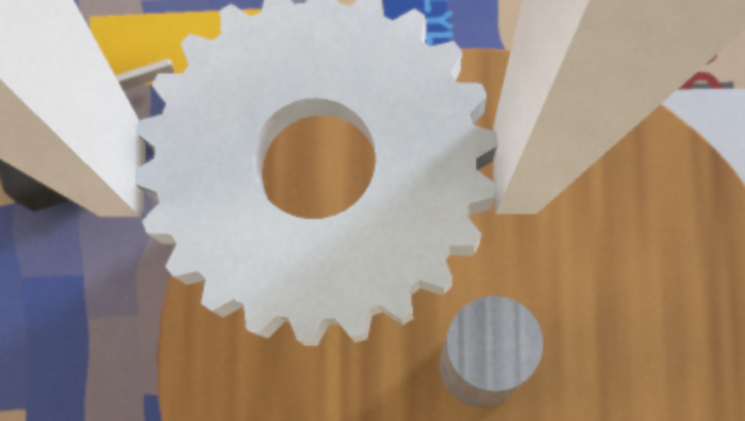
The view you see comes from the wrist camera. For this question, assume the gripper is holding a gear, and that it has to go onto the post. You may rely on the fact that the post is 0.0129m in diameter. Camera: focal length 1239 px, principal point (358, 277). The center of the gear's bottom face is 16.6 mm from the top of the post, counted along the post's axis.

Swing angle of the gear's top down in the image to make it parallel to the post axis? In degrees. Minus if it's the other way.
-4
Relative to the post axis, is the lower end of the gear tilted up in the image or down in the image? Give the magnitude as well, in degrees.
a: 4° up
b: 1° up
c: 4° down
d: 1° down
a
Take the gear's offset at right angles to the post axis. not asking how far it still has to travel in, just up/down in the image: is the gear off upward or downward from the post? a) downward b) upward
b
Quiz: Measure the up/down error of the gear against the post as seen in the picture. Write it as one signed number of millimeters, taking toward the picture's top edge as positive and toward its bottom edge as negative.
+19.2 mm
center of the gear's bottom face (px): (320, 172)
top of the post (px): (494, 343)
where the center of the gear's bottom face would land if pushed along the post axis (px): (326, 205)
